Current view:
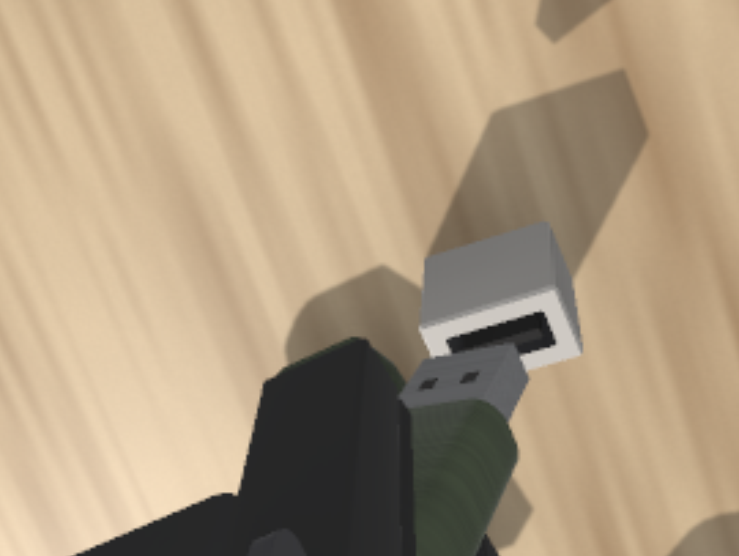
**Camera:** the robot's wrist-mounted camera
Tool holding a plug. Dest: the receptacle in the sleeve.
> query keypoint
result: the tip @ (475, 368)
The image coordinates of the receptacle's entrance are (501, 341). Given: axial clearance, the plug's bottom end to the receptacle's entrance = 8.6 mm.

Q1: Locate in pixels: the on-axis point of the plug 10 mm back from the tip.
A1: (442, 426)

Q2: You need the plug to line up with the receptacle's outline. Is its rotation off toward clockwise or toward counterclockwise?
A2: It's off toward counterclockwise.

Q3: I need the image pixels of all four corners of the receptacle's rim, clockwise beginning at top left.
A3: (444, 339), (543, 310), (557, 344), (459, 372)

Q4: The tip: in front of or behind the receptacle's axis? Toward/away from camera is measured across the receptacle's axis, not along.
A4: in front

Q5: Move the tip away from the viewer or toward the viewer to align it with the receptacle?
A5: away

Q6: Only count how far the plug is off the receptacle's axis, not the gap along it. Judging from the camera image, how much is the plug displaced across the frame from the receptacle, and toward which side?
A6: 3.0 mm toward the left

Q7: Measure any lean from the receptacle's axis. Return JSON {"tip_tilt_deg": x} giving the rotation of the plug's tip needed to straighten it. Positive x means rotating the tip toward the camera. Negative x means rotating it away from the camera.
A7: {"tip_tilt_deg": 4}

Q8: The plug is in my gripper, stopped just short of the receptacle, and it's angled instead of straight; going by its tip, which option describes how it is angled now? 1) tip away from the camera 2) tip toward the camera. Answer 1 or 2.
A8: 1

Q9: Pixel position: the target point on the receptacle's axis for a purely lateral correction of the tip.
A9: (503, 393)

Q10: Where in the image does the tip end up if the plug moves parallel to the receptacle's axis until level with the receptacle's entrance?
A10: (475, 318)

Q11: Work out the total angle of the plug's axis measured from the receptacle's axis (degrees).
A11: 20
